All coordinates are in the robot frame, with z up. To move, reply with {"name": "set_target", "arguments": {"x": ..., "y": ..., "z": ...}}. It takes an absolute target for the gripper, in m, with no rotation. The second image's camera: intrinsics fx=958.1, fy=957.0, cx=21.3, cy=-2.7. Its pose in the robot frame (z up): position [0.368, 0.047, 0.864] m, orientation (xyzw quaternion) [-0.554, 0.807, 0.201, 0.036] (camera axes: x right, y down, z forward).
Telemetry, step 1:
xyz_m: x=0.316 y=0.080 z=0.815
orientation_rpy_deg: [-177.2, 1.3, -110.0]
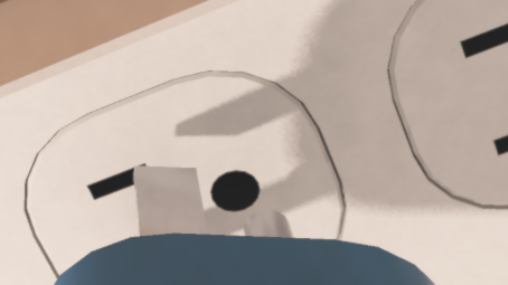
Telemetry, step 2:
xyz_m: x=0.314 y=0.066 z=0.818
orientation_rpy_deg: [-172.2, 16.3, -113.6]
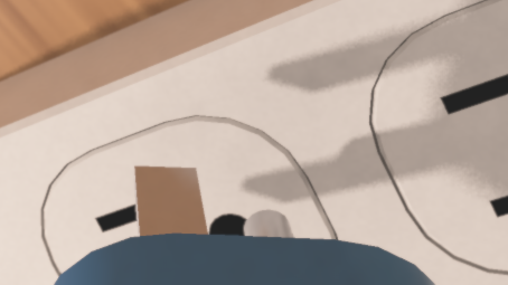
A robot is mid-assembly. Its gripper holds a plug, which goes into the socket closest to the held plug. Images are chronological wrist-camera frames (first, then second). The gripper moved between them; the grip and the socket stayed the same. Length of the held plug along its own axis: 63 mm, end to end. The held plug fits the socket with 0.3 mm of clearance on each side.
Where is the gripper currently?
x=0.314 y=0.066 z=0.818
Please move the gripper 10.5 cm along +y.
{"name": "set_target", "arguments": {"x": 0.314, "y": 0.171, "z": 0.818}}
